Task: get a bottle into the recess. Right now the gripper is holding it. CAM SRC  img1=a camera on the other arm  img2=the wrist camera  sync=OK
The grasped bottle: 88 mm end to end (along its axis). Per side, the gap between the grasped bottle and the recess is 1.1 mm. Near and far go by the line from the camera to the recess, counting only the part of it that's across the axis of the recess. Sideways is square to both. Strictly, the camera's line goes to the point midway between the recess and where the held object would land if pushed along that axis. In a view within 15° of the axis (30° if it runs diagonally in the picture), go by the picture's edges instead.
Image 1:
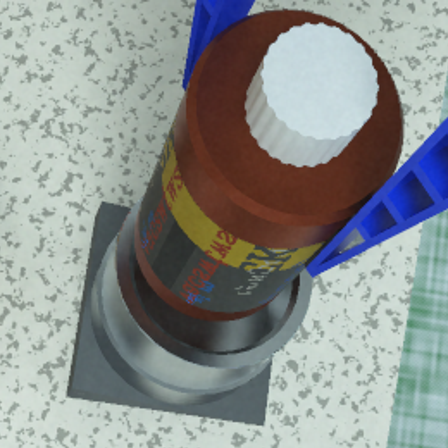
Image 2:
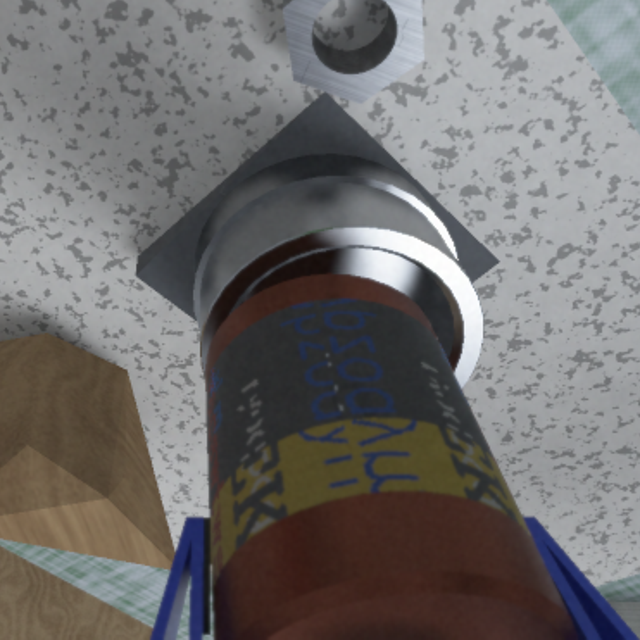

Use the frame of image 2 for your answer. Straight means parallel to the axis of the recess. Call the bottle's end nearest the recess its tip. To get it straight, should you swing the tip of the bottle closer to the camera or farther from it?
farther

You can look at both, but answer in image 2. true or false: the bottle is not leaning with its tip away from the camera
true
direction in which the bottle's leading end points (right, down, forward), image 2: [-0.03, -0.52, 0.85]
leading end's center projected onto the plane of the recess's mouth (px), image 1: (208,251)
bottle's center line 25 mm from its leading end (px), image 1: (236,209)
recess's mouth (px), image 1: (215,269)

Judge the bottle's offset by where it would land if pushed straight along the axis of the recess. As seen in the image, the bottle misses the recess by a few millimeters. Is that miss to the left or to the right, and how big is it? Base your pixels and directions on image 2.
To the left, 6.4 mm

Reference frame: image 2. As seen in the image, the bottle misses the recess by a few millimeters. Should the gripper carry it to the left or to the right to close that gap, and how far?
To the right, 6.4 mm
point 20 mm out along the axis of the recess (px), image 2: (356,403)
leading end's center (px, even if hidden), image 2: (319,362)
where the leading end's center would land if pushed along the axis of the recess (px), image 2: (315,347)
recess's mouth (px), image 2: (341,350)
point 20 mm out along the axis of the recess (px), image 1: (235,242)

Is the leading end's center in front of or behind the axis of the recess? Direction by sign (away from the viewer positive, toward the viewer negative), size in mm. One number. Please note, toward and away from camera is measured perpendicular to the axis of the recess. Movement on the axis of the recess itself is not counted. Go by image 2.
-3.2

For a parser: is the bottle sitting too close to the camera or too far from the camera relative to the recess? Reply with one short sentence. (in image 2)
It is too close to the camera.
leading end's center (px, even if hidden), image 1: (213,243)
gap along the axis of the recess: 6.2 mm
